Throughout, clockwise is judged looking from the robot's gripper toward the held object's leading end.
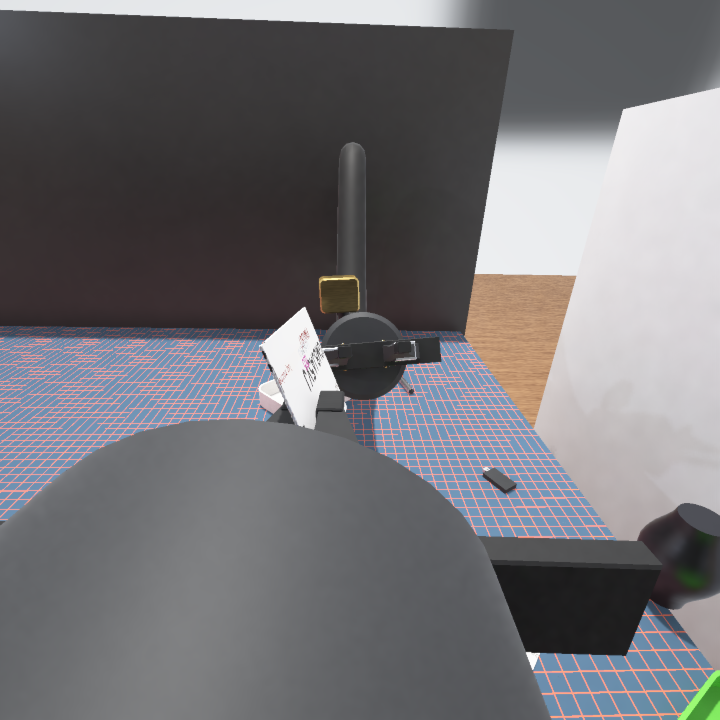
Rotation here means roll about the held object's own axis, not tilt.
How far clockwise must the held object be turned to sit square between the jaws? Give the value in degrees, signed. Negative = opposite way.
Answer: 23
